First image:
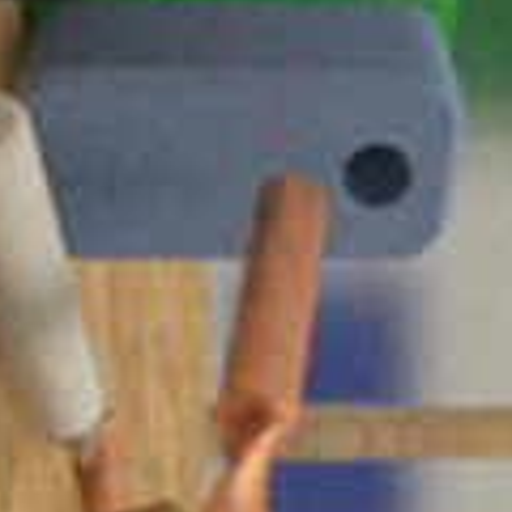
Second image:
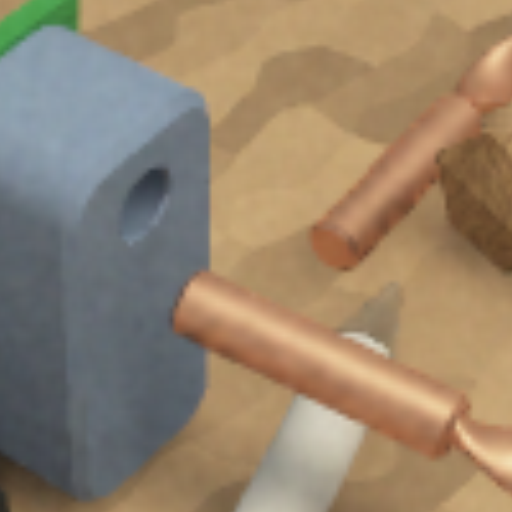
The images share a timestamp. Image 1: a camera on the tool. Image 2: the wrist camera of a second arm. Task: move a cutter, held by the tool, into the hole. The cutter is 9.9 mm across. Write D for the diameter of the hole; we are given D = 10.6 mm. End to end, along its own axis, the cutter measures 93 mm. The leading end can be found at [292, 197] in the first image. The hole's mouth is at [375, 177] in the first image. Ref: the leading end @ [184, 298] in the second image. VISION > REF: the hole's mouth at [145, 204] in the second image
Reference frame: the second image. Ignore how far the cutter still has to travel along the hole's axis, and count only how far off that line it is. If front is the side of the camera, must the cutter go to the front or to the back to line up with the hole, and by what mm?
To the front, 9 mm.

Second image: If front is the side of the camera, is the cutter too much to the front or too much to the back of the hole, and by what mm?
Too much to the back, 9 mm.

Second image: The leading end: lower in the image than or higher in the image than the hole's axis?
Lower

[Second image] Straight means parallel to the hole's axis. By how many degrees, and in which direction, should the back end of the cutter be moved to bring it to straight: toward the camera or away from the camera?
12°, toward the camera

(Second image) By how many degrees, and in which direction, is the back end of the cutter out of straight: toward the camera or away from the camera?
12°, away from the camera
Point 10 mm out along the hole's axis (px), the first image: [380, 213]
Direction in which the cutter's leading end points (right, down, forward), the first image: [0.11, -0.81, 0.57]
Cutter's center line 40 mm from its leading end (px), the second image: [443, 423]
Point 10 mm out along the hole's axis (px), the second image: [202, 234]
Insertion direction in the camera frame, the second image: [-0.75, -0.43, 0.50]
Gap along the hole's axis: 8 mm
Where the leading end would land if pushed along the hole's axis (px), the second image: [141, 275]
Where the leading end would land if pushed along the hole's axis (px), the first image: [291, 170]

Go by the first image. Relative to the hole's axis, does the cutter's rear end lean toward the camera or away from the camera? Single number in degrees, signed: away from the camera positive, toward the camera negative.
8

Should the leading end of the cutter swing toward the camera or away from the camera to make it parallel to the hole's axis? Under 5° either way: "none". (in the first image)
Away

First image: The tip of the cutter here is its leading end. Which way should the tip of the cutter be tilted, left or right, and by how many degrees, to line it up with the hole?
Left, 9 degrees

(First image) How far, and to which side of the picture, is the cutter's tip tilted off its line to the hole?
9° to the right
